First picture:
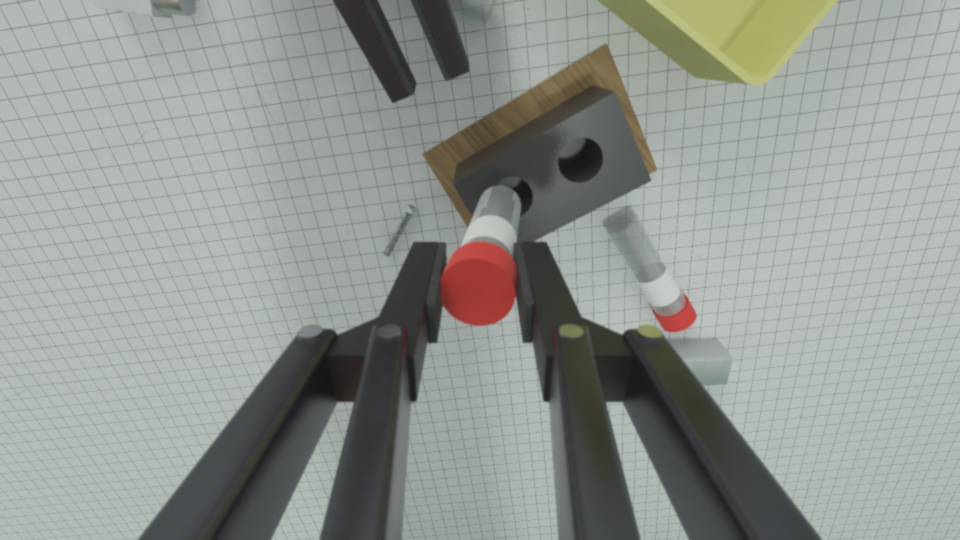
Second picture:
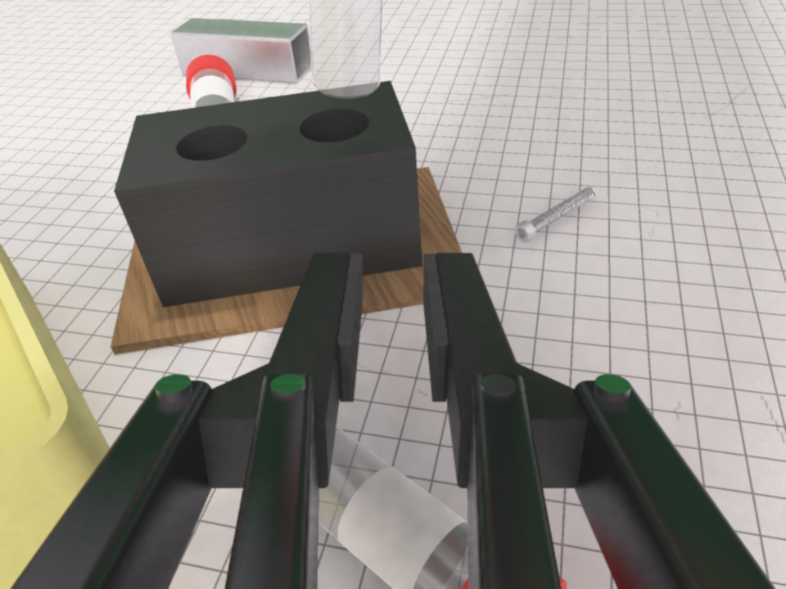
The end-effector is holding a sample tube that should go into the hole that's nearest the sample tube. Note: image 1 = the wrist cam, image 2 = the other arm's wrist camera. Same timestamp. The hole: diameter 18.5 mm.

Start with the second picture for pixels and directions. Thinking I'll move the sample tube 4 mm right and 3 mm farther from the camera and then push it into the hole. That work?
Not yet. That move goes the wrong way. Swing the sample tube's back end 7 degrees left and 3 degrees farther from the camera, pivoting on its leading end. Shift the sample tube 4 mm left and 3 mm farther from the camera. Then guide it straight in.
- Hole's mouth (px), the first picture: (511, 198)
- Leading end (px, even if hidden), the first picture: (500, 205)
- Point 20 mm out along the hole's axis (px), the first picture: (514, 213)
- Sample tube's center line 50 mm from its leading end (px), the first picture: (485, 258)
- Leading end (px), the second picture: (346, 84)
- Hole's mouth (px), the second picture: (334, 124)
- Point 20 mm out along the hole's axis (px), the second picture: (323, 49)
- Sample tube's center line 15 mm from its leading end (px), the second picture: (346, 23)
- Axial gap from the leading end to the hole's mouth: 12 mm
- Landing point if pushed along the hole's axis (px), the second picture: (351, 128)
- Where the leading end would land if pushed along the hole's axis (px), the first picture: (498, 196)
